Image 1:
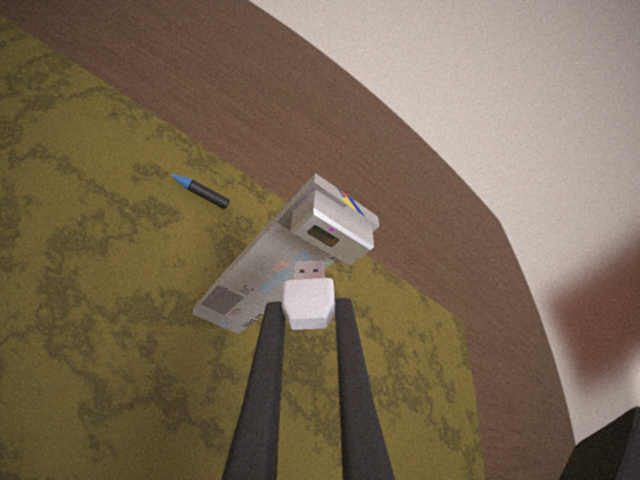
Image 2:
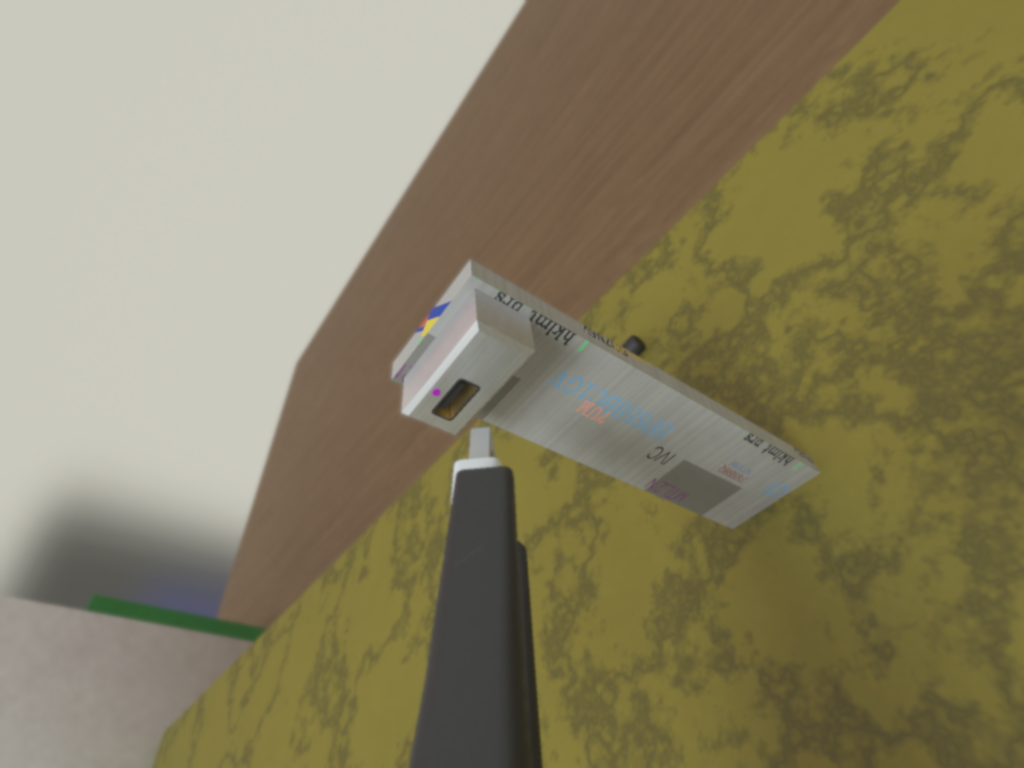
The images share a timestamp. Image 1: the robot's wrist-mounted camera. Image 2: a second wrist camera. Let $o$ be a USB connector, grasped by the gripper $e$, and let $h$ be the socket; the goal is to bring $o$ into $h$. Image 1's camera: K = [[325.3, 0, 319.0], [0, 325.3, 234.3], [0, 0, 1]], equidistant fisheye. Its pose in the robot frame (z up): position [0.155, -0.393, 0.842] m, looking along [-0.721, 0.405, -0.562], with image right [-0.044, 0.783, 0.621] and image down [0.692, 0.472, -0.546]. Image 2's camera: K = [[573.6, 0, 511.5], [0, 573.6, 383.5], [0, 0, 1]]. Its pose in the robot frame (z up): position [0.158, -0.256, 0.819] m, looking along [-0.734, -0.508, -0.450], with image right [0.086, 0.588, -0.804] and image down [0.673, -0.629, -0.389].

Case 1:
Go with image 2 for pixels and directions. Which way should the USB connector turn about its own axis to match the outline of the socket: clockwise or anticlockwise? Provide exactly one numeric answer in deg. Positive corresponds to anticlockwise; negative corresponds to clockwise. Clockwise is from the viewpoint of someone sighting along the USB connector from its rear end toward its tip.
-43
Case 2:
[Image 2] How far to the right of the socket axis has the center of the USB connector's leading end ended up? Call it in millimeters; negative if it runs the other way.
6.3
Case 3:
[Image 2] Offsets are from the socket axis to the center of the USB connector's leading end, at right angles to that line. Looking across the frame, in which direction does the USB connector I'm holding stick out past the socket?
To the right.
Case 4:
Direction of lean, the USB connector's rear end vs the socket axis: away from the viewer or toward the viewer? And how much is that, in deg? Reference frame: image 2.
3° toward
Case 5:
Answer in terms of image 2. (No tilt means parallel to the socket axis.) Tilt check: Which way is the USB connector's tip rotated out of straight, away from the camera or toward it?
The tip is rotated 3° away from the camera.
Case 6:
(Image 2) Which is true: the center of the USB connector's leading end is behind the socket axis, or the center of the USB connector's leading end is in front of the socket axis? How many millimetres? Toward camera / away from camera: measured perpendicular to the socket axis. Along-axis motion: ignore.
4.9 mm behind
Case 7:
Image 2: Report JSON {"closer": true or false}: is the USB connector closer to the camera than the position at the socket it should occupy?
{"closer": false}
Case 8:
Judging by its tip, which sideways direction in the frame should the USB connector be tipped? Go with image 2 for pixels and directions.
Left
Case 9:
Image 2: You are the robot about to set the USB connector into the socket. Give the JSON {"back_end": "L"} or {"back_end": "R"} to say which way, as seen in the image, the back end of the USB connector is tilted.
{"back_end": "L"}
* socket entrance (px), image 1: [323, 236]
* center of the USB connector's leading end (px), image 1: [309, 264]
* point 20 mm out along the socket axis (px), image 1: [321, 273]
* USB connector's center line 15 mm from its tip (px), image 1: [308, 292]
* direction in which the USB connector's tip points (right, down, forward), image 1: [-0.01, -0.64, 0.77]
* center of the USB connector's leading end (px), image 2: [484, 445]
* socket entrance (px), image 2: [455, 400]
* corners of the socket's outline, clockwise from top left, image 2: [460, 379], [478, 387], [450, 419], [433, 412]
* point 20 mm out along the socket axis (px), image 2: [456, 465]
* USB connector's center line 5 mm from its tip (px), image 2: [483, 461]
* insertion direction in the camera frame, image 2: [-0.09, -0.67, 0.73]
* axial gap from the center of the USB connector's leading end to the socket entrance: 10.6 mm
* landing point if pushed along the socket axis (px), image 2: [482, 413]
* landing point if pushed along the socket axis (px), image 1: [311, 245]
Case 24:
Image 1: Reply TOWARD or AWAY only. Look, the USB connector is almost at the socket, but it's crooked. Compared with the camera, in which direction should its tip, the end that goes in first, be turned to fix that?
TOWARD
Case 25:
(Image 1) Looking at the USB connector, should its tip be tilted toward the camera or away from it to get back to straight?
toward
